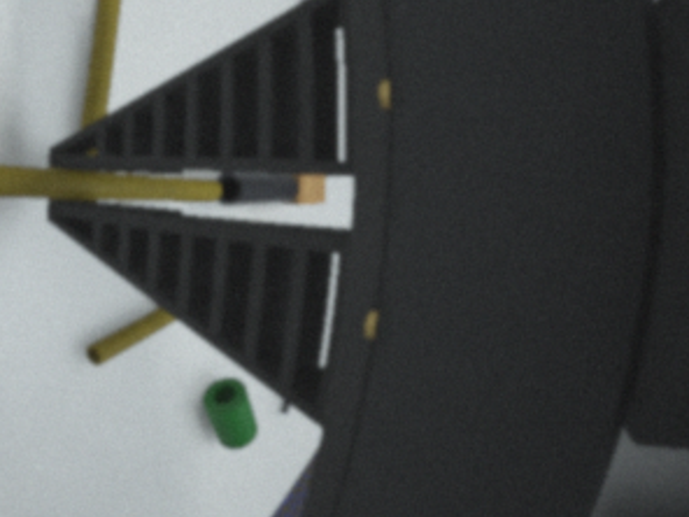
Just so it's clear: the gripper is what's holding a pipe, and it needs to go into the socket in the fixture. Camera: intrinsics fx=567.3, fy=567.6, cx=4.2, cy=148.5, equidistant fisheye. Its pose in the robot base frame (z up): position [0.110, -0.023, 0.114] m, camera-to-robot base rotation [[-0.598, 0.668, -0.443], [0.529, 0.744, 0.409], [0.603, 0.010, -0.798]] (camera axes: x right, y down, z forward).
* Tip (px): [211, 191]
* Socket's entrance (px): [227, 188]
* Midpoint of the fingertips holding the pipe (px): [61, 183]
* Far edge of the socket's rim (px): [217, 188]
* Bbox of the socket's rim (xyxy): [217, 176, 237, 200]
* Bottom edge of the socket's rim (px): [227, 200]
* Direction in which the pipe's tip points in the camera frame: [0.81, 0.08, 0.58]
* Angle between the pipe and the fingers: 93°
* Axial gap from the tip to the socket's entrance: 10.5 mm
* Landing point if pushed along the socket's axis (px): [228, 191]
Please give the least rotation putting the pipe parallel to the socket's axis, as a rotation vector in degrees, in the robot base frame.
[-1, -1, 1]
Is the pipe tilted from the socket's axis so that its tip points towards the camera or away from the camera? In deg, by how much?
1° towards
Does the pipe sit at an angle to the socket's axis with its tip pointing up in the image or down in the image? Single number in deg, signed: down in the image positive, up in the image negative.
+1
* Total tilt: 2°
